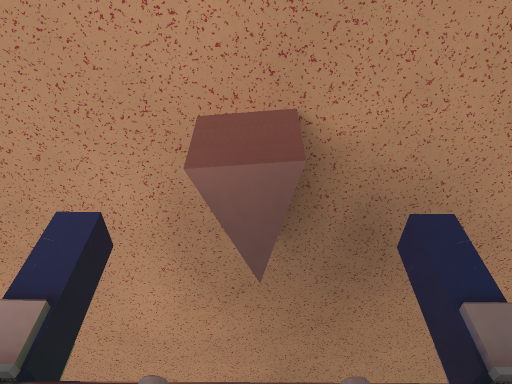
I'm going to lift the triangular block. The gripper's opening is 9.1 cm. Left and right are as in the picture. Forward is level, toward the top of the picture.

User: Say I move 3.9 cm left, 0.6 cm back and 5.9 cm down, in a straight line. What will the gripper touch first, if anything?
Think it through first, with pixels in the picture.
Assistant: Path of the gripper's tip: [255, 227] to [168, 140]
Height above the table: 6.9 cm to 1.0 cm
After 5.1 cm, a finger hits the triangular block at [301, 147].
Answer: The triangular block

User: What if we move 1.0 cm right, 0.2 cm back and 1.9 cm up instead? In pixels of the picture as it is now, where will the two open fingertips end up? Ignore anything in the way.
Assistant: [124, 282] and [456, 284]

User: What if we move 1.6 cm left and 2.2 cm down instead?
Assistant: [85, 181] and [338, 182]

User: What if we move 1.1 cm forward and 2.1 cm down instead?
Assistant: [119, 157] and [391, 159]

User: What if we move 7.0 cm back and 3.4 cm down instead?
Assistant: [166, 274] and [345, 275]

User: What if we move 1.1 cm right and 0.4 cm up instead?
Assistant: [140, 234] and [440, 236]

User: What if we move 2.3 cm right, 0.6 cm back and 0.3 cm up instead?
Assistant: [184, 247] and [474, 249]

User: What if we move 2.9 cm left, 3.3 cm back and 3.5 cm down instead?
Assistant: [89, 220] and [293, 222]
